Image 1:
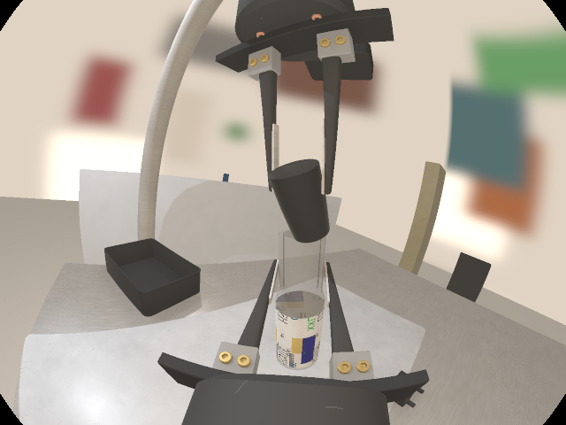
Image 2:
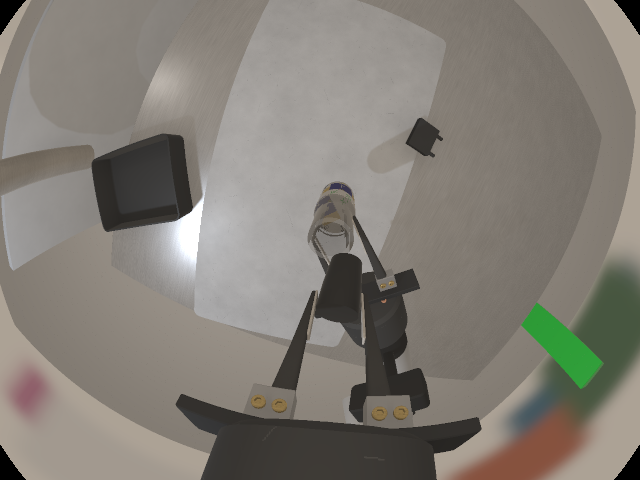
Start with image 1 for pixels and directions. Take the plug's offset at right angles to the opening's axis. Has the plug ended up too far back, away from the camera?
No
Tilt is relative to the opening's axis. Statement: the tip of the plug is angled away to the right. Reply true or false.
true
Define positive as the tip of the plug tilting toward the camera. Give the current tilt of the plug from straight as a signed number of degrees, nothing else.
-19
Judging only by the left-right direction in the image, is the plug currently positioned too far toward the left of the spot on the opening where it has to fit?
No
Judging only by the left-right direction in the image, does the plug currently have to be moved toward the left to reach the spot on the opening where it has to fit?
Yes
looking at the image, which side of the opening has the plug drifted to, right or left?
right
